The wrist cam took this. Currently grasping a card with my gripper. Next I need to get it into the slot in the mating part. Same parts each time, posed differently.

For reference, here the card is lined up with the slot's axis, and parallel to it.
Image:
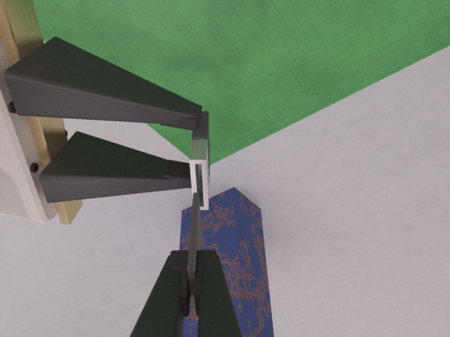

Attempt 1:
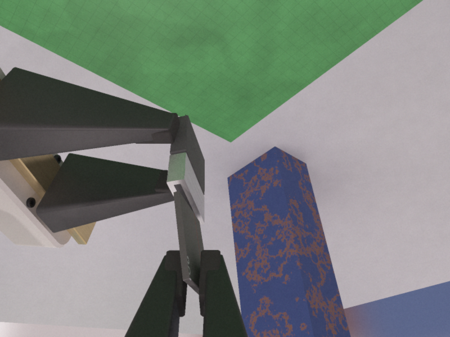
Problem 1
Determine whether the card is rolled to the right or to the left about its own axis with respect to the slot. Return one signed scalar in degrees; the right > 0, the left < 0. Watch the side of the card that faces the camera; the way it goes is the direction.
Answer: -3

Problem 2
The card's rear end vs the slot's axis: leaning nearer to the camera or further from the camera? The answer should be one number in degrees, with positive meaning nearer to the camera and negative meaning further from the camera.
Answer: -4
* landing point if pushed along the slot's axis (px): [187, 201]
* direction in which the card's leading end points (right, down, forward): [-0.18, -0.77, 0.61]

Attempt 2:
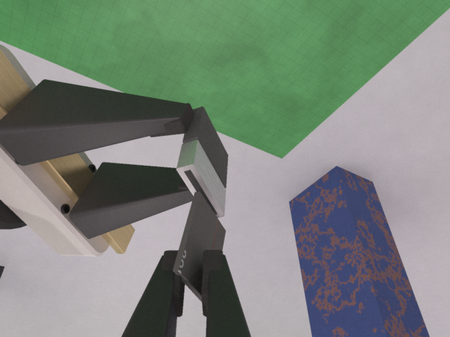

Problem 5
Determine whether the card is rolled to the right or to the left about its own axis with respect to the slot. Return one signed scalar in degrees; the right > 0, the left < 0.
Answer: -1

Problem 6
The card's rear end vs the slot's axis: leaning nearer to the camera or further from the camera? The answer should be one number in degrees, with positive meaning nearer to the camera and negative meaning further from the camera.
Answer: -3
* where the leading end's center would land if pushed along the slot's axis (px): [211, 210]
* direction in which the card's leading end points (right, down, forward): [0.15, -0.69, 0.71]

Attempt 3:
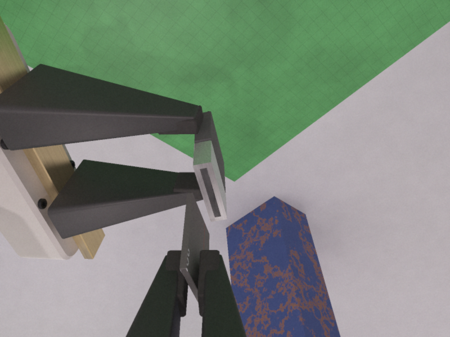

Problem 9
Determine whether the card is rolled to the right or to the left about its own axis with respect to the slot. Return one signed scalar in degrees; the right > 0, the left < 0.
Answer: -2

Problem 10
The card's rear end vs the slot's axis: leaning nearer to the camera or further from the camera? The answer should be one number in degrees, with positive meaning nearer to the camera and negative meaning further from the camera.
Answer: -3
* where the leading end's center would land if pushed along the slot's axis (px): [198, 213]
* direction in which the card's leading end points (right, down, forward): [-0.01, -0.64, 0.76]

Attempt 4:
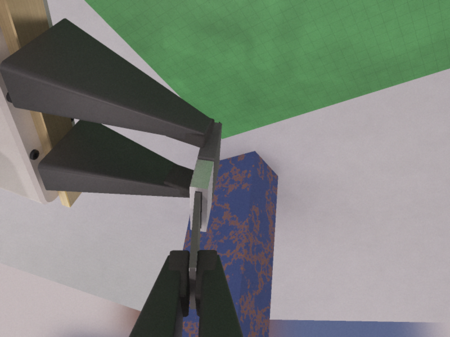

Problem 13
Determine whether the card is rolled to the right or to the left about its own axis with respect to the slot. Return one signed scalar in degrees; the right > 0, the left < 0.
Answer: -1

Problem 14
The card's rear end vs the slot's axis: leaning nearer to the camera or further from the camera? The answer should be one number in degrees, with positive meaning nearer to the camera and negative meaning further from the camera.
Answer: 9
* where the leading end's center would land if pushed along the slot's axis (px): [198, 210]
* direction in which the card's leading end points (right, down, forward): [-0.01, -0.64, 0.76]

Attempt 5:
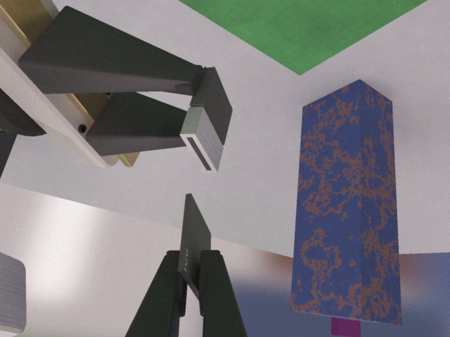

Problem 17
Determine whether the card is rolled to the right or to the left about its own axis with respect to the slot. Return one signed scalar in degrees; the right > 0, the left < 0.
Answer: -1

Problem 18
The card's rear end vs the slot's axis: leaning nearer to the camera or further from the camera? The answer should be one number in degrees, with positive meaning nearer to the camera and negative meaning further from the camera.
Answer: 21
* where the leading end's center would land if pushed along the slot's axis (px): [213, 158]
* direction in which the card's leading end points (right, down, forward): [-0.01, -0.64, 0.76]

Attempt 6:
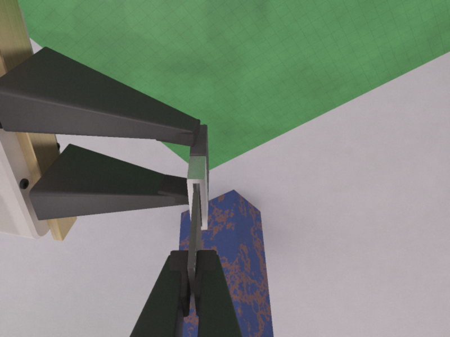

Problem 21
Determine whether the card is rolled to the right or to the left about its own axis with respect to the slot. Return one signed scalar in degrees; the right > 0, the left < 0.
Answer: 0

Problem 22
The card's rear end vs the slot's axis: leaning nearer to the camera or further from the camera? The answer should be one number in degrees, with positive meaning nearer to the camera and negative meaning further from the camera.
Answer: 0
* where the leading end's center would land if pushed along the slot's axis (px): [198, 206]
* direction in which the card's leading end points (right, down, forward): [-0.02, -0.64, 0.77]
